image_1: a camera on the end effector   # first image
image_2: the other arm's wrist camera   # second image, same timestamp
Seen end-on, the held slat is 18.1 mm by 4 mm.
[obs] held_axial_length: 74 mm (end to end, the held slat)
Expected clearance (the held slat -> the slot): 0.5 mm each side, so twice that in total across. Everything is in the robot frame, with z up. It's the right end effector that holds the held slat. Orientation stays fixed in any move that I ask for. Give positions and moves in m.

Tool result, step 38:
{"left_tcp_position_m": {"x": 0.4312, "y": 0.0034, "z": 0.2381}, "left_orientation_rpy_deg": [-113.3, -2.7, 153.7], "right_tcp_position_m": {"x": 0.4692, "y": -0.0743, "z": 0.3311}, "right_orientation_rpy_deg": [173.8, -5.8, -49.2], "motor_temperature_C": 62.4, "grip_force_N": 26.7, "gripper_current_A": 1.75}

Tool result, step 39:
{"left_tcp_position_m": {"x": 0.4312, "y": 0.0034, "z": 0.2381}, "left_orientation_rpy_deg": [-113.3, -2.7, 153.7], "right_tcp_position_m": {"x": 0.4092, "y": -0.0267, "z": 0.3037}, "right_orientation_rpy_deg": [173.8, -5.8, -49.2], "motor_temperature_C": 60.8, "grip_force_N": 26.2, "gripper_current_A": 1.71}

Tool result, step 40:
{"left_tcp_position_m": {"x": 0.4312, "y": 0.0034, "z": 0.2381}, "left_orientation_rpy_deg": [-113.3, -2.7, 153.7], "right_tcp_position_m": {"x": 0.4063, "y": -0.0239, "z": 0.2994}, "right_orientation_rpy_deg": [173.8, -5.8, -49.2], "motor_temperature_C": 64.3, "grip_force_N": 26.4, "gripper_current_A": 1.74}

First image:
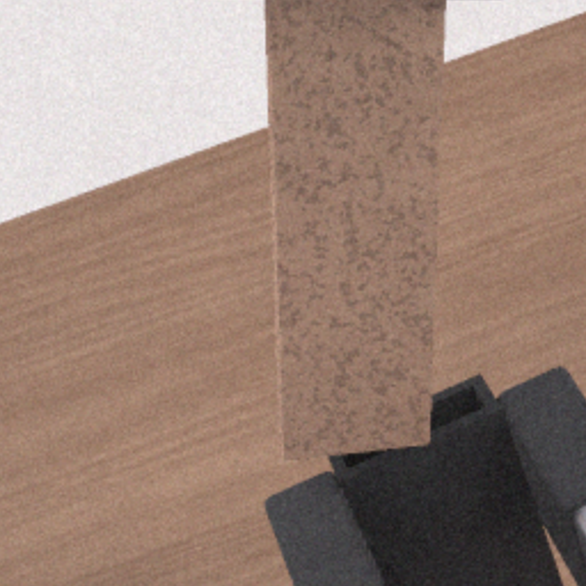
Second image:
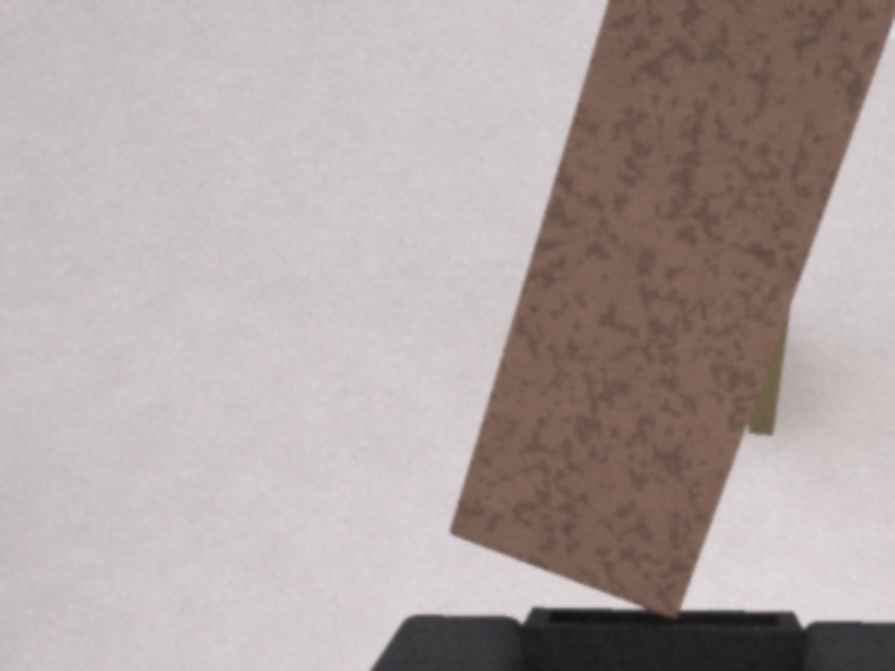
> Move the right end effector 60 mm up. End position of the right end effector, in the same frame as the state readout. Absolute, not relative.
{"x": 0.4063, "y": -0.0239, "z": 0.3594}
